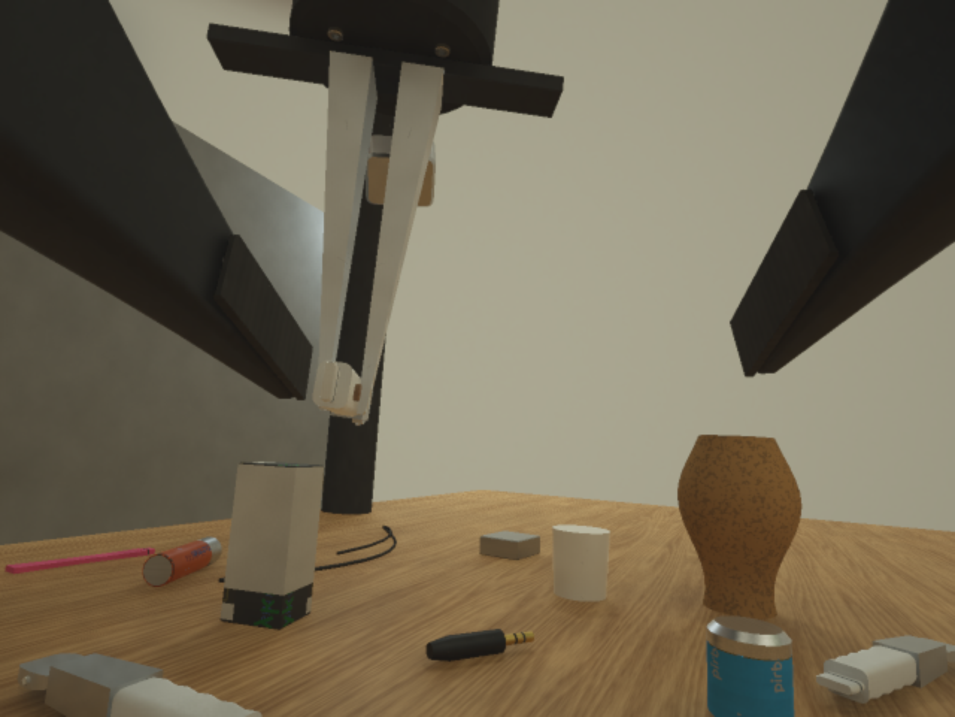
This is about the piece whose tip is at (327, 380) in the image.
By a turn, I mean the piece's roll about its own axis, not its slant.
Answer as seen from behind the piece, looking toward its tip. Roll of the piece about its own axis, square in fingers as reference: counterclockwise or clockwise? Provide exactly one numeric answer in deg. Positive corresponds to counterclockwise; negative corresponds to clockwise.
1.9
